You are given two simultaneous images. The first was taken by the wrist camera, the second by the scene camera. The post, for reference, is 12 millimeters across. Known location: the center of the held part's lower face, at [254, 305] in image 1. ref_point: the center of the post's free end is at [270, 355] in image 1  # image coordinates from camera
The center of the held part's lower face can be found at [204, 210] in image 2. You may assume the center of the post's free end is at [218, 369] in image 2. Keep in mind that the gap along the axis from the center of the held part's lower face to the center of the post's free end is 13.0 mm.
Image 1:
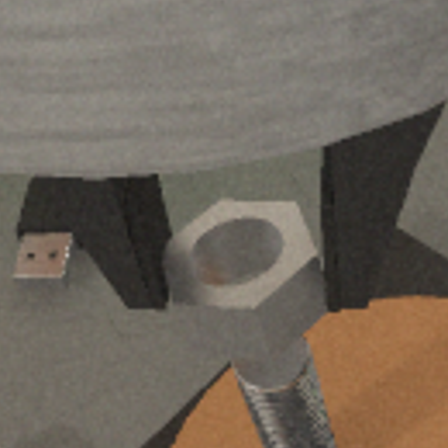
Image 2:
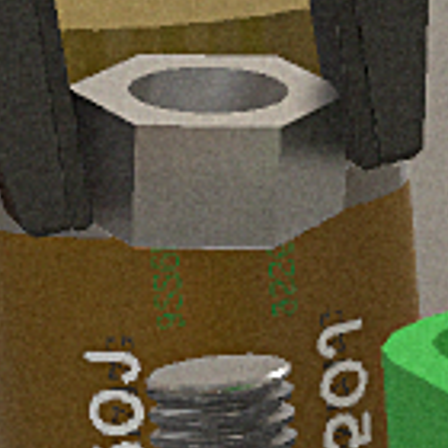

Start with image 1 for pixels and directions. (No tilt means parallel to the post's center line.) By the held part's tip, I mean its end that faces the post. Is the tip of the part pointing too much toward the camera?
Yes
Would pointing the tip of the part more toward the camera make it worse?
Yes
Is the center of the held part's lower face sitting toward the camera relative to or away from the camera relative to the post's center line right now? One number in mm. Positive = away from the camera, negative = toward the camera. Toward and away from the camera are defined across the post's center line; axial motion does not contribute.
0
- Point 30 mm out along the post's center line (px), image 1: [229, 227]
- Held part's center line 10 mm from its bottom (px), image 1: [236, 252]
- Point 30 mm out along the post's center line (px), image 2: [190, 2]
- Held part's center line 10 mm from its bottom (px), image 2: [208, 92]
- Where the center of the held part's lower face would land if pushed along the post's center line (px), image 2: [216, 369]
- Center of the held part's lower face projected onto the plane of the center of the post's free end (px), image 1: [271, 356]
